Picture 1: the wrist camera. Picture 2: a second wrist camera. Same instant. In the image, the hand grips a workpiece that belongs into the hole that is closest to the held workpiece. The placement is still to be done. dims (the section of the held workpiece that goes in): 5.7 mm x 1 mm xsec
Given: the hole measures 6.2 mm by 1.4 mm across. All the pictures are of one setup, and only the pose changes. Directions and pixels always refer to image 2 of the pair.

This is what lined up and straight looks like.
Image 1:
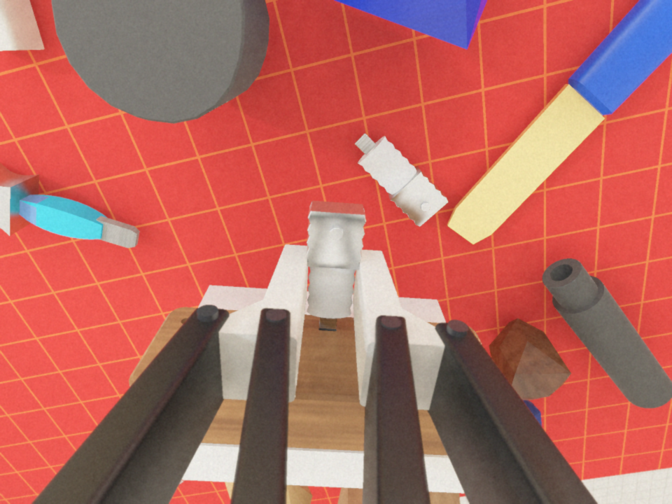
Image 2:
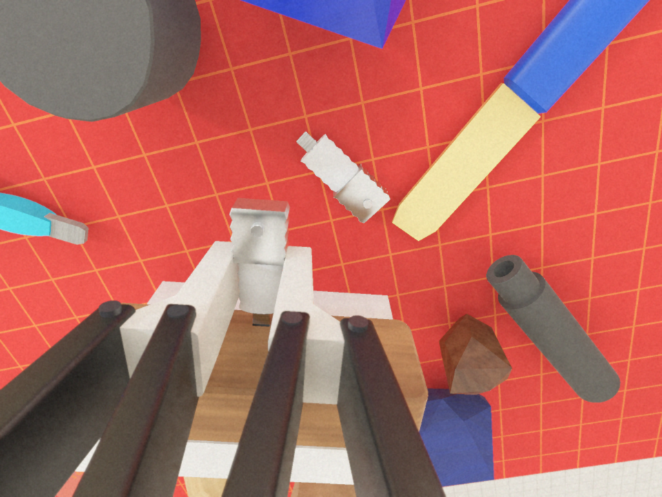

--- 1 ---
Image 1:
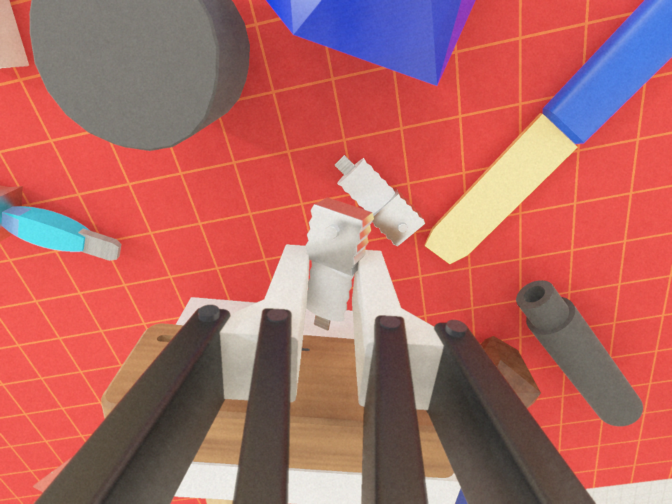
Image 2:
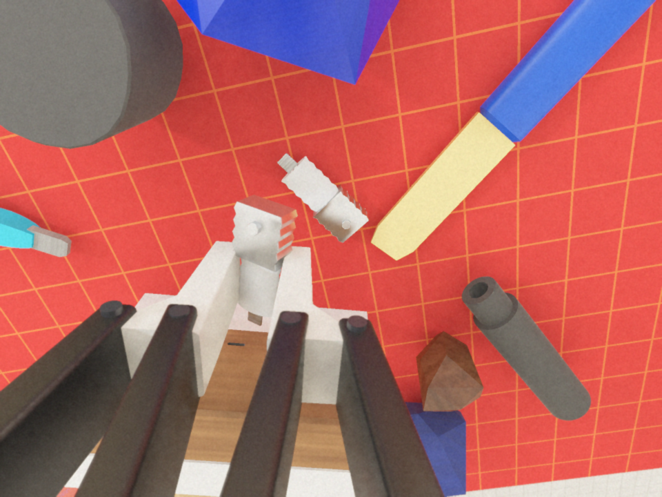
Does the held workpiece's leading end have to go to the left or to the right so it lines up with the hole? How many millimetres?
Left, 6.1 mm

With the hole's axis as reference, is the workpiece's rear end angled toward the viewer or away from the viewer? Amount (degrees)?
Toward, 1°

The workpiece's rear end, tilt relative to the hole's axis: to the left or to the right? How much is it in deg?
Right, 4°

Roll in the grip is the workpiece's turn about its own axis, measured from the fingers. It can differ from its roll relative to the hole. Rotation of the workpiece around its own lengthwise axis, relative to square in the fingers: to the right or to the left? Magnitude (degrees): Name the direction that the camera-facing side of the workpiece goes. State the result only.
Left, 26°

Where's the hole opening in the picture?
(236, 344)

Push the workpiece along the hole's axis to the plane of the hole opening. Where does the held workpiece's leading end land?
(254, 344)

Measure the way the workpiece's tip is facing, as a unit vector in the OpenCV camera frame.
[-0.17, 0.88, 0.45]

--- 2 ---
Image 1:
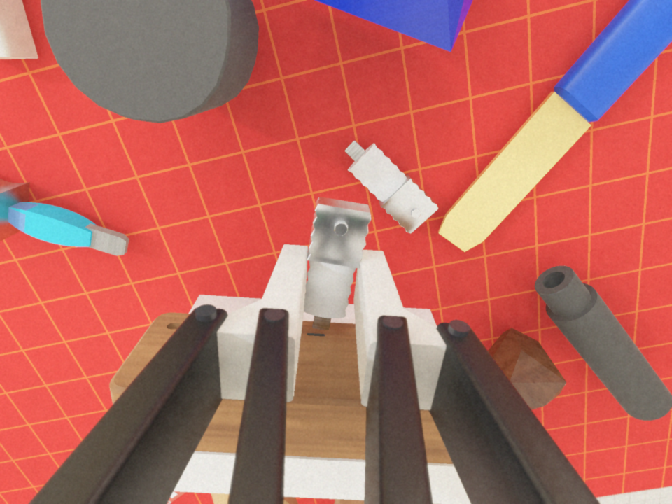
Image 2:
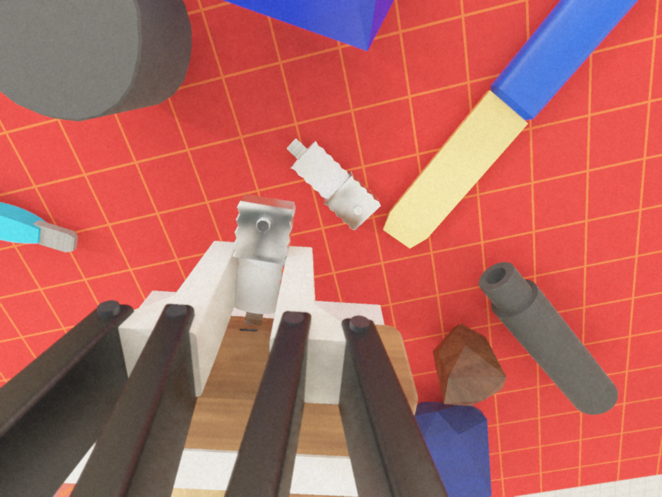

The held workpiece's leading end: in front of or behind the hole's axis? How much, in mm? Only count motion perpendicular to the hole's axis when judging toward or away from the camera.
Behind, 0.8 mm

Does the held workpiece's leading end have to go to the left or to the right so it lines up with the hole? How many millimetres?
Left, 1.5 mm

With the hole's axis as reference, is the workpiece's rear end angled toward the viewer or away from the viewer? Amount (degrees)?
Away, 1°

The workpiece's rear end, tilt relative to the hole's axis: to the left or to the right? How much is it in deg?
Right, 6°

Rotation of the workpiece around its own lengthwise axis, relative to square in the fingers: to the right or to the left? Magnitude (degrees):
0°

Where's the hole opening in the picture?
(248, 330)

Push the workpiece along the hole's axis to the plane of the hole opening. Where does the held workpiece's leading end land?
(253, 328)

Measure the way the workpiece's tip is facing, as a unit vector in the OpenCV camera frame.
[-0.17, 0.92, 0.36]
